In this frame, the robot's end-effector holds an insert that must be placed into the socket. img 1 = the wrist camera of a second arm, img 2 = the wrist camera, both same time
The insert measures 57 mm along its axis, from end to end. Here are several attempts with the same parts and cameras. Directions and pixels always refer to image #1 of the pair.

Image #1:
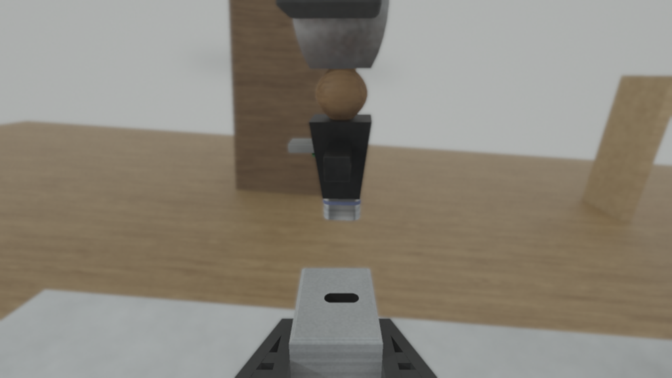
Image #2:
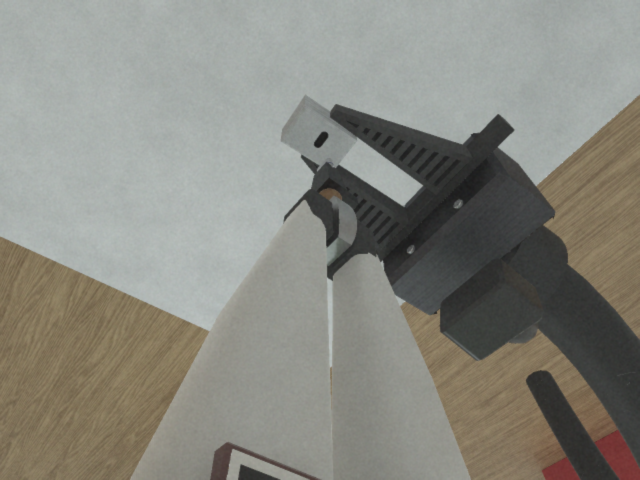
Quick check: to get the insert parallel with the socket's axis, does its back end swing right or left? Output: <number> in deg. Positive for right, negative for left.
+1

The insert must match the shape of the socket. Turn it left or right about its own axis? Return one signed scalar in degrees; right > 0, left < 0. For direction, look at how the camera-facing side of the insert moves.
+4

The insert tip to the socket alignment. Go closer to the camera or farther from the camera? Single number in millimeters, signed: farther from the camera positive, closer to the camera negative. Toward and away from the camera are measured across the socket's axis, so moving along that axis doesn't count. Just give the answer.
+2
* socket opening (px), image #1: [341, 297]

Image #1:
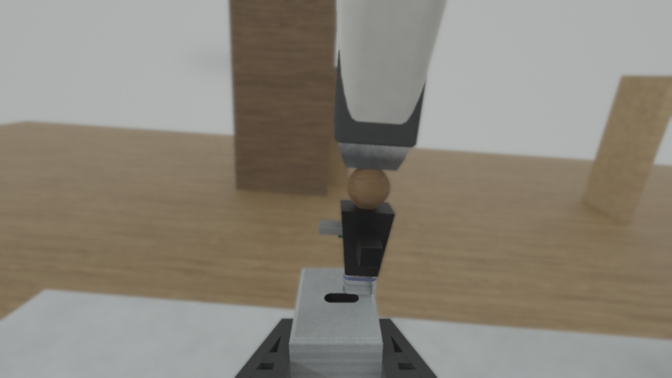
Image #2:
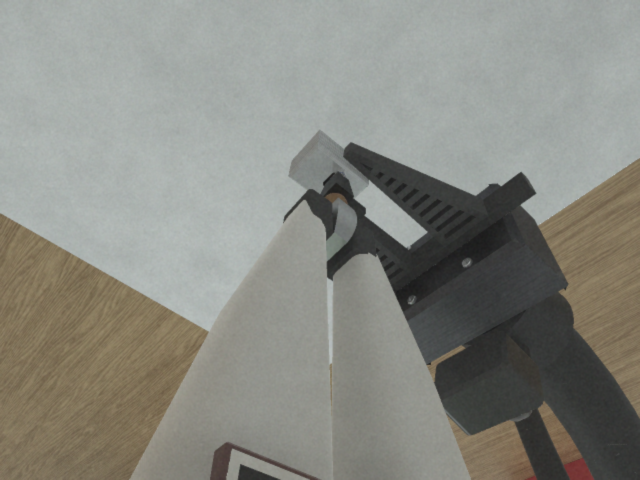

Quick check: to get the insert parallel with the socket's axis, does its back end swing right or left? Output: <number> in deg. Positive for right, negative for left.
-4

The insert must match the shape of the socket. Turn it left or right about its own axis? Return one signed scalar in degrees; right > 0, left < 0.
-1
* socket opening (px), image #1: [341, 297]

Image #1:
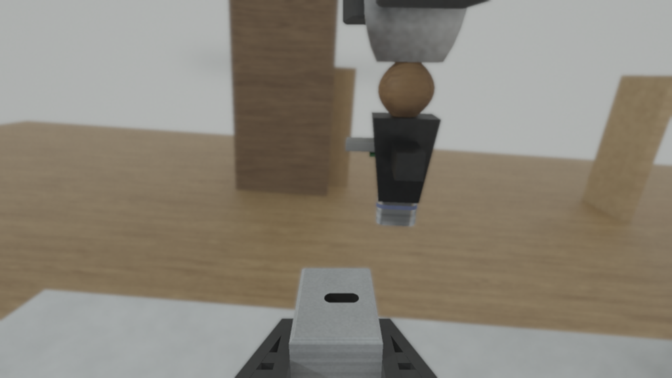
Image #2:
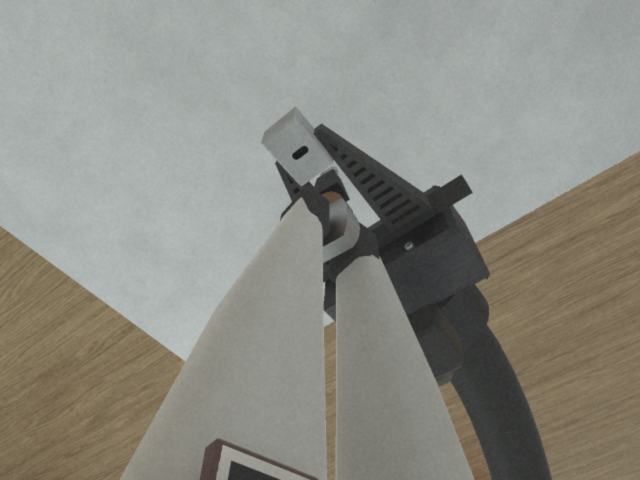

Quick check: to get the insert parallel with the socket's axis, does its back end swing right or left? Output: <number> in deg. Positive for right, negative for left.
-1

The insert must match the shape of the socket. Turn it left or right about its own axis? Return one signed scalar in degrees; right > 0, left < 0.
+5

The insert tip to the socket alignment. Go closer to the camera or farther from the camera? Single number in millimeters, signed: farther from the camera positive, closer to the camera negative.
+6
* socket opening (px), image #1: [341, 297]

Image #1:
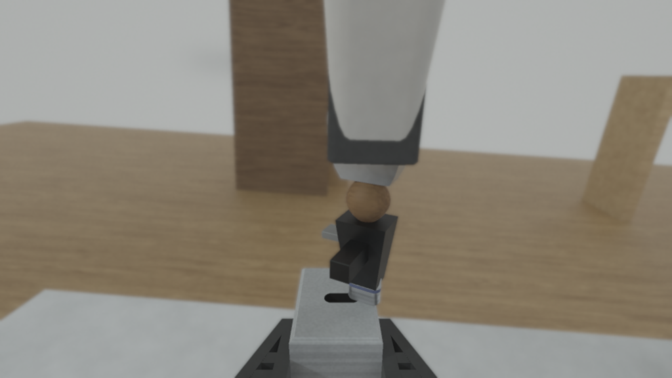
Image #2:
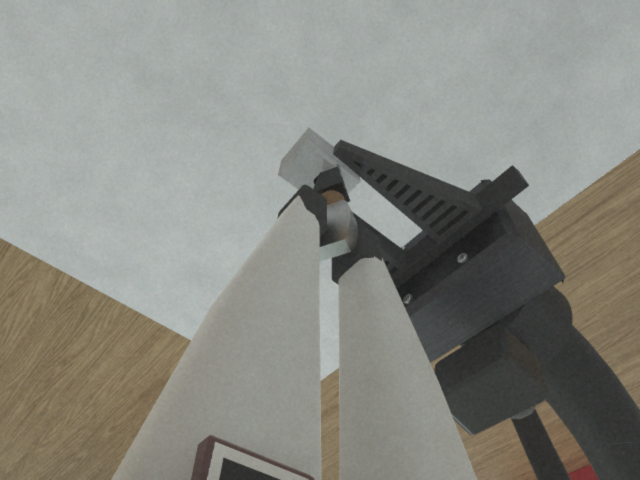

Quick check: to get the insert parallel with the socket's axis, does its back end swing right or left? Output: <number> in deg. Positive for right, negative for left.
0

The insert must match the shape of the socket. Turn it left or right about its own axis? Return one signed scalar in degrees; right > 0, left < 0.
+28

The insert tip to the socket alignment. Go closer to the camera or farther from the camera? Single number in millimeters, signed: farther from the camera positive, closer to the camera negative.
0
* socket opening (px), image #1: [341, 297]

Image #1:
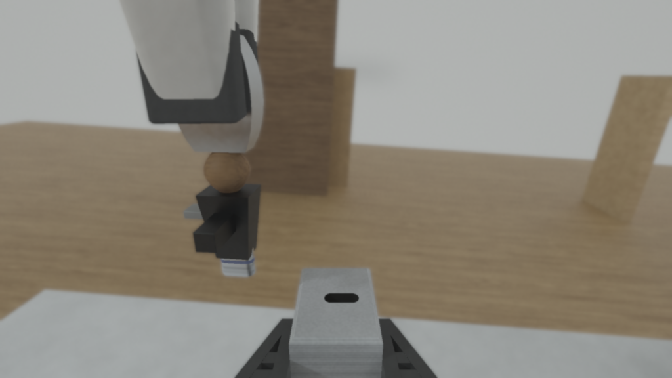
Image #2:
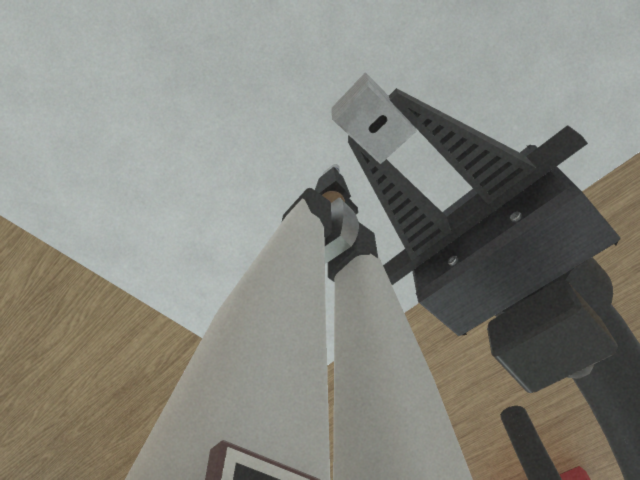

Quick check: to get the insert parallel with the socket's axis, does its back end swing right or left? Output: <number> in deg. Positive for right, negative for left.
0

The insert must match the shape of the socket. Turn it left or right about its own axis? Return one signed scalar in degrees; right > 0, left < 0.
+6

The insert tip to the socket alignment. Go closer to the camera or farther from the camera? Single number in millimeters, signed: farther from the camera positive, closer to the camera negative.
-6
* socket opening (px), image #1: [341, 297]

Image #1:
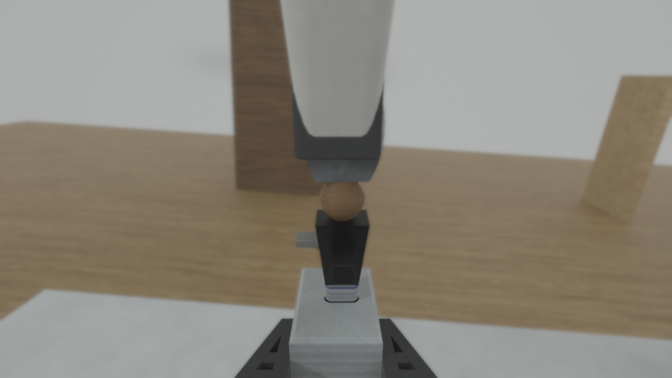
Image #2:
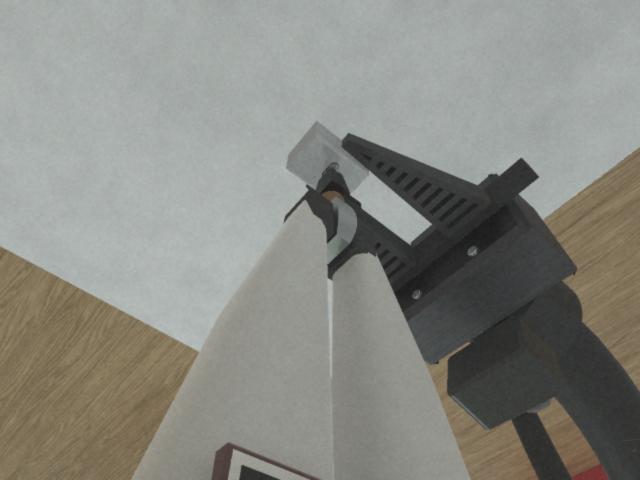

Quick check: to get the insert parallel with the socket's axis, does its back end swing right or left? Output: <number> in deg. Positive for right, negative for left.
0

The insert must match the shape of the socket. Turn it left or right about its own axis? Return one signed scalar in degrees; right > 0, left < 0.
0

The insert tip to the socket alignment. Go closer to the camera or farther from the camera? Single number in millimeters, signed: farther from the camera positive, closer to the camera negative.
0
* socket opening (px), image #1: [341, 297]
